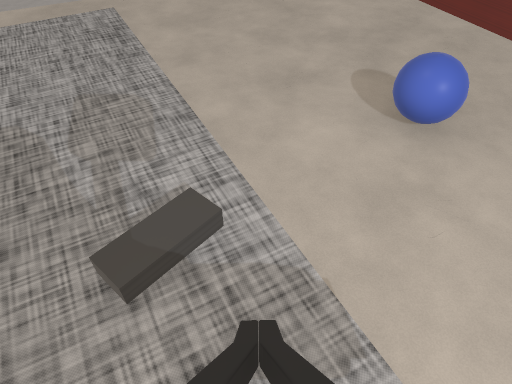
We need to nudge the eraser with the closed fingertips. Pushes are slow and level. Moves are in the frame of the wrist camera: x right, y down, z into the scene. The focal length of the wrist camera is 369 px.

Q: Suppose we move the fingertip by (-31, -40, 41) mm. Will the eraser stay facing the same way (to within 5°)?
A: No

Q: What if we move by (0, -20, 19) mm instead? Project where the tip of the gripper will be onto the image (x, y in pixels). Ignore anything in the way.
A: (258, 272)

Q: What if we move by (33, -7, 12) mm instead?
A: (334, 305)
